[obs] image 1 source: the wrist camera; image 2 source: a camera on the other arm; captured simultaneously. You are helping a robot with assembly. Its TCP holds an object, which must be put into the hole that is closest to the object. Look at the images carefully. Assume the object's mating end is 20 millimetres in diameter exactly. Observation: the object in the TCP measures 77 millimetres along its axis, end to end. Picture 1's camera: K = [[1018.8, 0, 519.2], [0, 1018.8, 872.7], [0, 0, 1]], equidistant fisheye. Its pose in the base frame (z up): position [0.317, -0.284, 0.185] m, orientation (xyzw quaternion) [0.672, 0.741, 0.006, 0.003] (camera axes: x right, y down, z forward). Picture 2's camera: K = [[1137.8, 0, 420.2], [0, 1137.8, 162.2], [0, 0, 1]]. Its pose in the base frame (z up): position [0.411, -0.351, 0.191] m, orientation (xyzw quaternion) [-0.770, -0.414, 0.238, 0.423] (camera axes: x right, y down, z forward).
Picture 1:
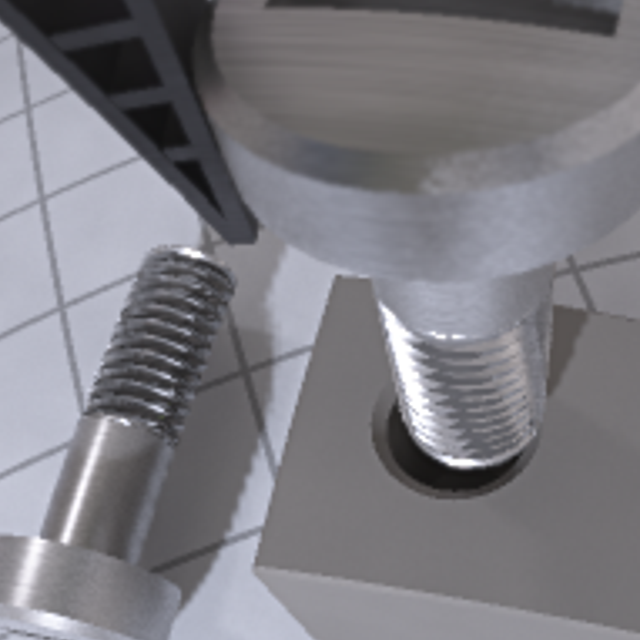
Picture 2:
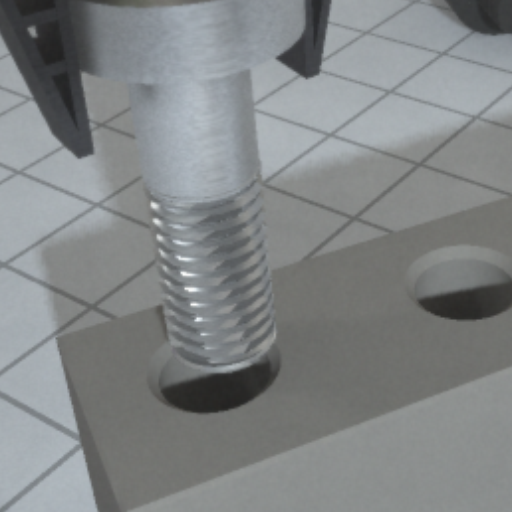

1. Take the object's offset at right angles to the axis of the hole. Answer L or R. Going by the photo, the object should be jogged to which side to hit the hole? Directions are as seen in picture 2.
L
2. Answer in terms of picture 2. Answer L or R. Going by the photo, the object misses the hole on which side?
R
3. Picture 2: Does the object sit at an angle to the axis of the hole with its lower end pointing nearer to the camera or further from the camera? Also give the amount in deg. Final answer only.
0 degrees
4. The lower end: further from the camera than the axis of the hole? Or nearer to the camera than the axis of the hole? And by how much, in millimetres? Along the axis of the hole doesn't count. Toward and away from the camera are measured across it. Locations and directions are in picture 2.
1.2 mm further
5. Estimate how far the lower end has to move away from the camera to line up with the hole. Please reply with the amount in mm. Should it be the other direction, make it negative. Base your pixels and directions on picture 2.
-1.2
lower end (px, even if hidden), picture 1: (473, 407)
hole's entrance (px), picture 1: (456, 421)
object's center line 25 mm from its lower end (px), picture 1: (466, 318)
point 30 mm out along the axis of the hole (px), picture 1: (442, 318)
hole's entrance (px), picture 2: (214, 365)
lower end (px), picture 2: (223, 339)
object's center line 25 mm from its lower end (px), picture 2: (209, 228)
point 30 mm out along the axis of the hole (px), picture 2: (194, 233)
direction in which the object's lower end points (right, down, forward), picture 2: [0.01, 0.85, 0.53]
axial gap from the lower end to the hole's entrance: 4.8 mm
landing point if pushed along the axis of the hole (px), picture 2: (226, 359)
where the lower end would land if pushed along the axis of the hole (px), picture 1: (474, 420)
